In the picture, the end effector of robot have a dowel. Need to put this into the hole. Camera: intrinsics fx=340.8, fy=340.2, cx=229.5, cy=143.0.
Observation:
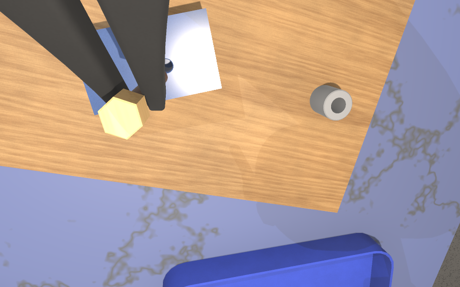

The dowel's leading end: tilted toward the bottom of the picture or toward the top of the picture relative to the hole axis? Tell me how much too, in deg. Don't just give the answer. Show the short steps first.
Leading end at [160, 76]
50 mm back along its center line: [135, 102]
If it were straight, that would be at [150, 95]
The difference has a component of 7.0 px toward the bottom of the picture
At about 2.61 px/mm, that's 7.0 / 2.61 = 2.7 mm
Its rear end leans asin(2.7 / 50) = 3° that way, so its leading end points toward the top of the picture
Answer: 3° up
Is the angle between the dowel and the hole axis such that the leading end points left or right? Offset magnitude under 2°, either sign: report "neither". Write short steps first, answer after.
Leading end at [160, 76]
50 mm back along its center line: [135, 102]
If it were straight, that would be at [150, 95]
The difference has a component of 15.2 px left
At about 2.7 px/mm, that's 15.2 / 2.7 = 5.6 mm
Its rear end leans asin(5.6 / 50) = 6° that way, so its leading end points right
Answer: Right
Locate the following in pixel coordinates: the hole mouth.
[166, 65]
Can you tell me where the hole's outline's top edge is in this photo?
[165, 59]
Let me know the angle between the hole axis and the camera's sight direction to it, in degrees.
7
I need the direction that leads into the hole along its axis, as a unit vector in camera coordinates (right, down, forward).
[-0.12, -0.33, 0.94]
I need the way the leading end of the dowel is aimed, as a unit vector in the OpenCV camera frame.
[-0.01, -0.38, 0.93]
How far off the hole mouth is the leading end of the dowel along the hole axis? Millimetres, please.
Can't tell exactly when looking along the axis: roughly 34 to 59 mm. A side view would settle it.
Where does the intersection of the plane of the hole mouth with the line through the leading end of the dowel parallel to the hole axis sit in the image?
[166, 64]
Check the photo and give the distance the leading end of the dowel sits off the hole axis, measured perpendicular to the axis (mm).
0.7
